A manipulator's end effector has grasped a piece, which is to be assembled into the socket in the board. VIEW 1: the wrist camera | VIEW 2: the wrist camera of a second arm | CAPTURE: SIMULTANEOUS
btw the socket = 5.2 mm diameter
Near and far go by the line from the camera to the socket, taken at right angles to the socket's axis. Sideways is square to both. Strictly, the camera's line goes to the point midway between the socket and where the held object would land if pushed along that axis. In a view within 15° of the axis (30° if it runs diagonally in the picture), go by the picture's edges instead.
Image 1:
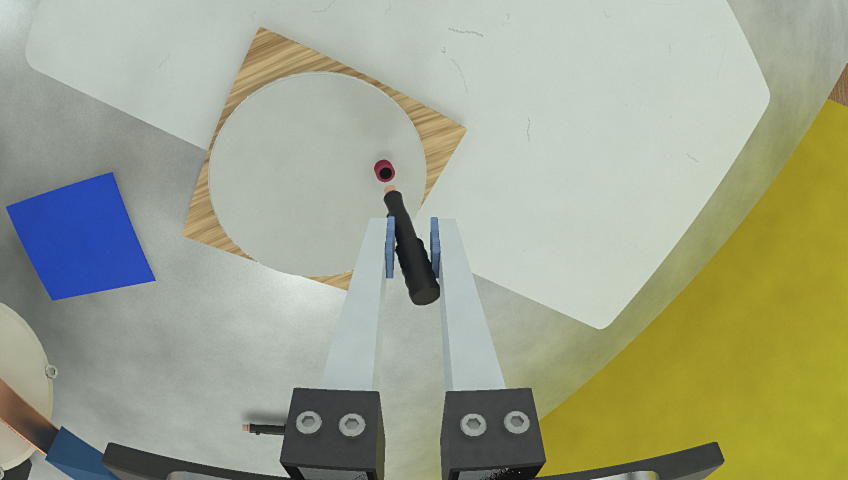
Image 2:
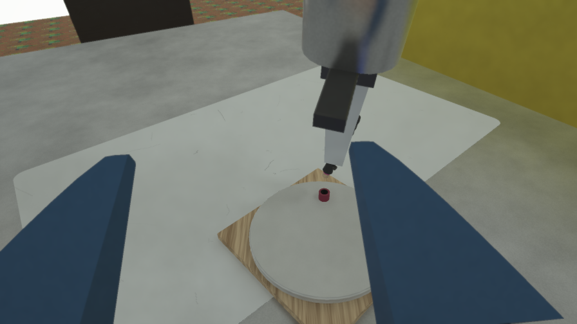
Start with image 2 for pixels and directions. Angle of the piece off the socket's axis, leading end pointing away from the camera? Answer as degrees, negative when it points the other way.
1
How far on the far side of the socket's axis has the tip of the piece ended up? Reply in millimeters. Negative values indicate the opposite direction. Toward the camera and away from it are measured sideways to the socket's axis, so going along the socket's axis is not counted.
-1.1
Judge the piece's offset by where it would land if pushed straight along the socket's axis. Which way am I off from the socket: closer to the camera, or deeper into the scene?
Closer to the camera.
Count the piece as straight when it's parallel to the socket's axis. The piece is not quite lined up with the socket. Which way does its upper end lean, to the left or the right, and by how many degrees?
To the right, 16°
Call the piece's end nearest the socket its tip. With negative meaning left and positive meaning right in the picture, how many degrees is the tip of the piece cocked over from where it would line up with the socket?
-16°
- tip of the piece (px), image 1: (389, 189)
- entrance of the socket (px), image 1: (385, 173)
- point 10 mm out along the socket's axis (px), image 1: (390, 183)
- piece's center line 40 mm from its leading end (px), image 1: (418, 274)
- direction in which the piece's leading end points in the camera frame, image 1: [-0.27, -0.72, 0.64]
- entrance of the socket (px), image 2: (324, 191)
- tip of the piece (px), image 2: (325, 176)
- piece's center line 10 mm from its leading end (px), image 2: (330, 165)
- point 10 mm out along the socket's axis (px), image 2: (324, 181)
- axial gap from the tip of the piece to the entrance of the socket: 15.4 mm
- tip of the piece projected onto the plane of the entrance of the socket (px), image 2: (324, 193)
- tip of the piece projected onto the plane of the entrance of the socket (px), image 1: (382, 174)
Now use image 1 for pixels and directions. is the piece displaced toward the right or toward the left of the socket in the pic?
toward the left
